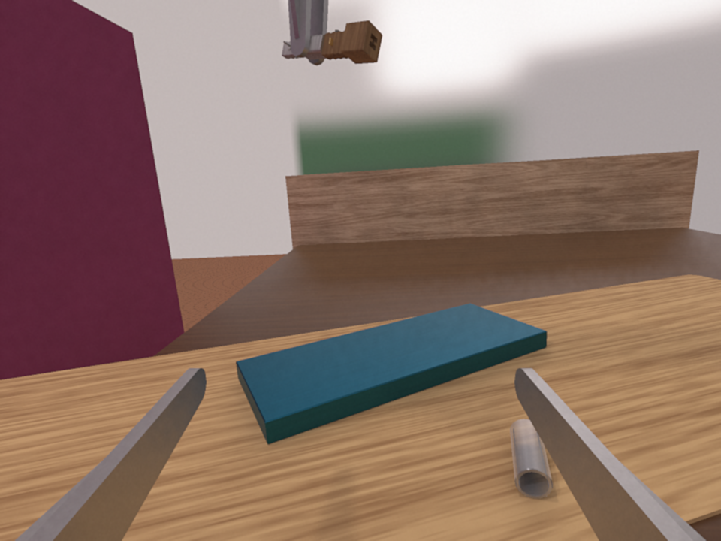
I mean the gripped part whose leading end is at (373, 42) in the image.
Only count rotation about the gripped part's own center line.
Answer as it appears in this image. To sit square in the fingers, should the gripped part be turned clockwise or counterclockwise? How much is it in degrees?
counterclockwise, 7°
